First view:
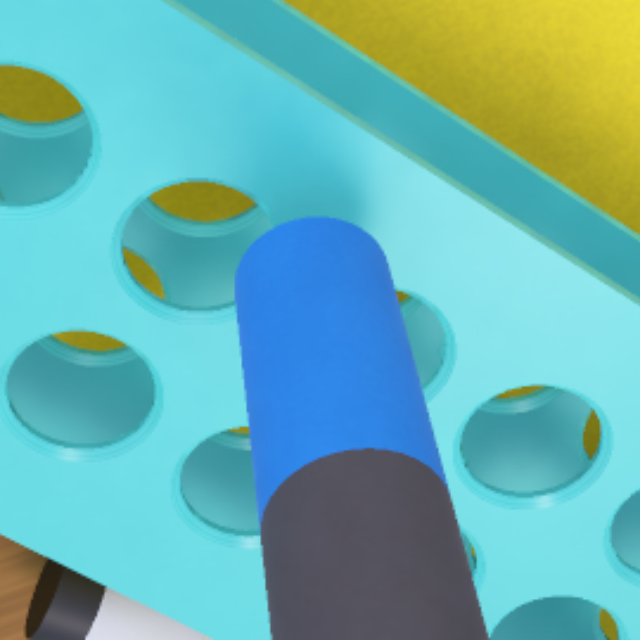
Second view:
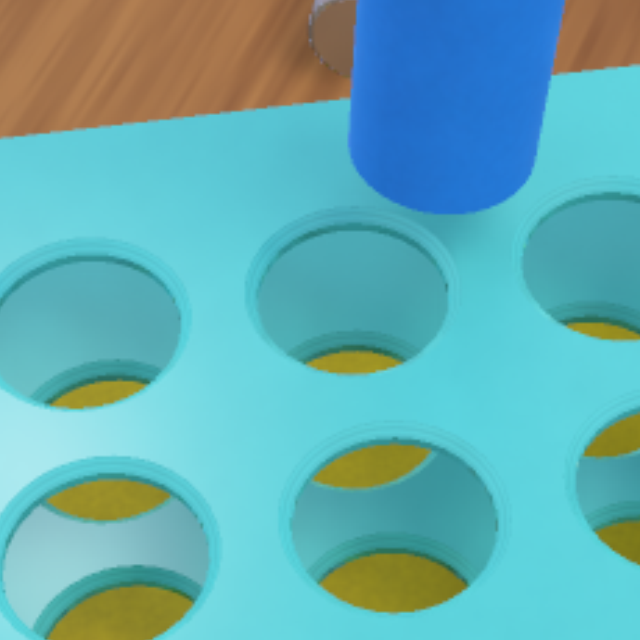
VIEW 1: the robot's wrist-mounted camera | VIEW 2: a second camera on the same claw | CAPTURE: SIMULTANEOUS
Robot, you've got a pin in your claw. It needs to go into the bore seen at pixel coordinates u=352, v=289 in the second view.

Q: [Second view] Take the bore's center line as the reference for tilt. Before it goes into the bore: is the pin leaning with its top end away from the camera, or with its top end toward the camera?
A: away
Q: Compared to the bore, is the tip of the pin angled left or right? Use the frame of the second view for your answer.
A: Left.
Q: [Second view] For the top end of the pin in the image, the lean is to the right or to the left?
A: right
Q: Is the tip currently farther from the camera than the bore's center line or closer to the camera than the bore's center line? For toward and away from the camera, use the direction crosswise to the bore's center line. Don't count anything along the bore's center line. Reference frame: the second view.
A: farther
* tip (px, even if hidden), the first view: (309, 270)
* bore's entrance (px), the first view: (198, 253)
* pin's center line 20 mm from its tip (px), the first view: (337, 419)
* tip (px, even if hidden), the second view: (439, 166)
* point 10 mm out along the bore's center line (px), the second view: (351, 194)
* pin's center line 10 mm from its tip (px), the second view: (453, 57)
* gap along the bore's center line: 4.4 mm
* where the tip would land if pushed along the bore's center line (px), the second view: (437, 208)
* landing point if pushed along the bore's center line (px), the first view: (308, 242)
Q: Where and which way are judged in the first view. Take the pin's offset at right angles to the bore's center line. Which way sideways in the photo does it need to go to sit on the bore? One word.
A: left
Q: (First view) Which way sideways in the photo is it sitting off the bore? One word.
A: right
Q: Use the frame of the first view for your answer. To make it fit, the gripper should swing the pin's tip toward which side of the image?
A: Right
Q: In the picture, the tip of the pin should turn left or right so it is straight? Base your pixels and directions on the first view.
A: right
